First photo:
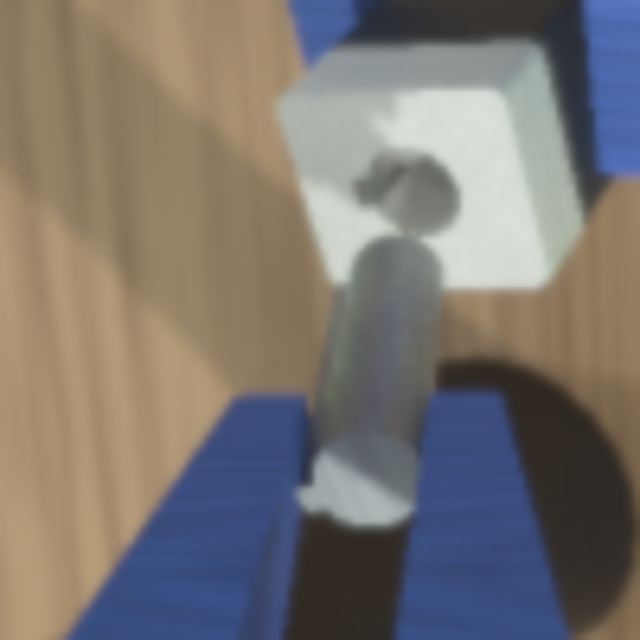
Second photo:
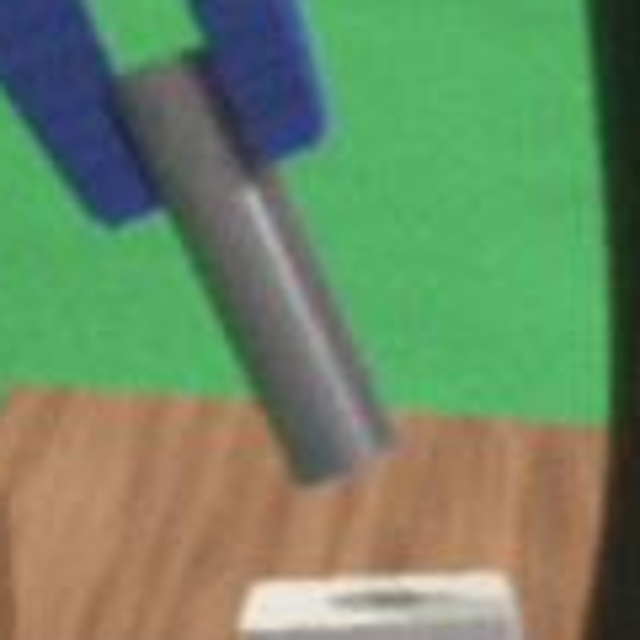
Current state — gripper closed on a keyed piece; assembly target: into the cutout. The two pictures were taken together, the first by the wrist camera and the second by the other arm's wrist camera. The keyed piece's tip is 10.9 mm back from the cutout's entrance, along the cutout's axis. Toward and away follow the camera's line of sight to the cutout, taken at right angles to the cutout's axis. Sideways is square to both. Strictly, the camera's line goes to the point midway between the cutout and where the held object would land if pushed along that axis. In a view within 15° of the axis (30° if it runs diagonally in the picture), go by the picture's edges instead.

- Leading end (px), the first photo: (397, 275)
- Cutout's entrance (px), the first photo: (413, 192)
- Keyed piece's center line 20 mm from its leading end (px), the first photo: (381, 389)
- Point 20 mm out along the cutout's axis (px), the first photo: (318, 308)
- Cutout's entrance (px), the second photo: (380, 599)
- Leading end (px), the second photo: (340, 468)
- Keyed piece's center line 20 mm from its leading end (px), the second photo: (233, 236)
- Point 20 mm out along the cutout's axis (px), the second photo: (364, 358)
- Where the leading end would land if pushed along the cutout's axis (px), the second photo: (349, 595)
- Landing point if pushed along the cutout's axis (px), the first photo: (445, 213)
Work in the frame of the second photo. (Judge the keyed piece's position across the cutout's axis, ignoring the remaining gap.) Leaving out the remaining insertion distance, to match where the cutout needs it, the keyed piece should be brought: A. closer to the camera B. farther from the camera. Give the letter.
A
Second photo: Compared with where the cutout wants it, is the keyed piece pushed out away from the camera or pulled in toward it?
Pushed out
